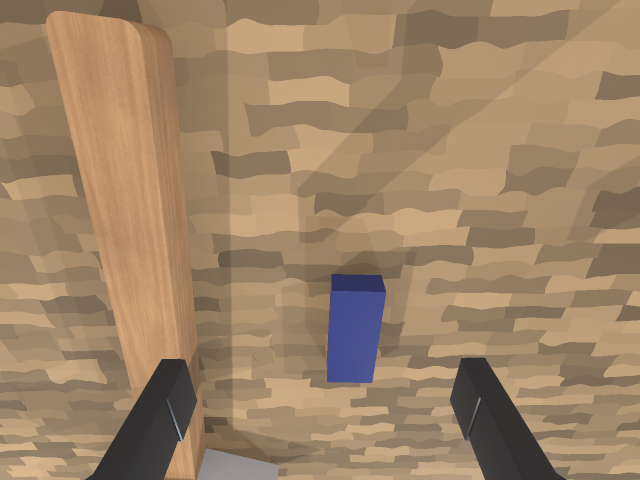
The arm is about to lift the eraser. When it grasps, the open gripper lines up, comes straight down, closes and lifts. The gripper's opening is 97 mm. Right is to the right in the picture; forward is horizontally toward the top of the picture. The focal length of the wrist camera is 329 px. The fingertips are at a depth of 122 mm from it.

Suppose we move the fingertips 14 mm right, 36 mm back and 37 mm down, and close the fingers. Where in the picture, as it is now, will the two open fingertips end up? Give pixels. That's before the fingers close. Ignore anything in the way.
(256, 365) and (443, 365)

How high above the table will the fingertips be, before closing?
7 mm

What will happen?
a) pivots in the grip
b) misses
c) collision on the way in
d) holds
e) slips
d

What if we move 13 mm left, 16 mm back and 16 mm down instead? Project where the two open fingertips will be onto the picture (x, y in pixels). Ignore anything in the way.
(181, 375) and (404, 374)

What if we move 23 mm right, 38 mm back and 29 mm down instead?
(272, 382) and (466, 381)

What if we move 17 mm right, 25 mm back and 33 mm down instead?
(259, 357) and (456, 356)

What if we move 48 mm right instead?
(321, 380) and (585, 379)

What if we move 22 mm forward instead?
(179, 336) and (467, 334)

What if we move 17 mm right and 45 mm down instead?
(257, 302) and (456, 301)
